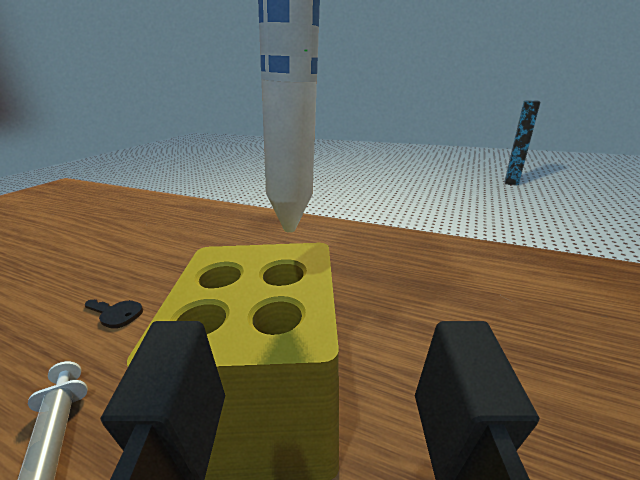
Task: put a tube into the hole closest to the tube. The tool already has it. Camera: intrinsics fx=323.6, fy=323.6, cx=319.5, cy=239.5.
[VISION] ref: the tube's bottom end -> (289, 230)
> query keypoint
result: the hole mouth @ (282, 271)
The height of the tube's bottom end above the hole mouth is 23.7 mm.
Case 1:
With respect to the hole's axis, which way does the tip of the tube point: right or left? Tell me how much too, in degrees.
4° left
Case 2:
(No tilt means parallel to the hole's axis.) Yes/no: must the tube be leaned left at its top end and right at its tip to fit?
yes
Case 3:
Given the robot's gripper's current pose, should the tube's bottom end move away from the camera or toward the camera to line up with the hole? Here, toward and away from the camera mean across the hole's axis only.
Away
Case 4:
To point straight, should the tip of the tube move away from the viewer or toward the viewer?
toward
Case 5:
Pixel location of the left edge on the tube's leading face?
(284, 230)
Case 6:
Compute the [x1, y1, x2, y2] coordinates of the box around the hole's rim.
[262, 261, 303, 283]
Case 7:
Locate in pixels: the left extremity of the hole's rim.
(262, 273)
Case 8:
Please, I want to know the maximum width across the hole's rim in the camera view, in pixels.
41
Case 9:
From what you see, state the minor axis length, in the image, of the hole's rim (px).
22
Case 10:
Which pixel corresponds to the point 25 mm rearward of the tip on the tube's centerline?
(289, 165)
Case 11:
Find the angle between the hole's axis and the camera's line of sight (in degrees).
57
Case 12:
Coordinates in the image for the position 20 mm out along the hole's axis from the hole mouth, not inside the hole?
(278, 230)
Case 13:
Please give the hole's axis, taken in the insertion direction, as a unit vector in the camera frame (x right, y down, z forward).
[0.03, 0.89, 0.46]
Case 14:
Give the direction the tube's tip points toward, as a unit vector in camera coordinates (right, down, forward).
[-0.04, 0.87, 0.49]
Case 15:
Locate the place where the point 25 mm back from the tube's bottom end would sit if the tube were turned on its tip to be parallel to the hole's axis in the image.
(284, 164)
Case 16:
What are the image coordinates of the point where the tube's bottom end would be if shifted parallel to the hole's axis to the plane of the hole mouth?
(293, 281)
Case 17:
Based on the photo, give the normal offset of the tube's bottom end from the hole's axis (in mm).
9.2
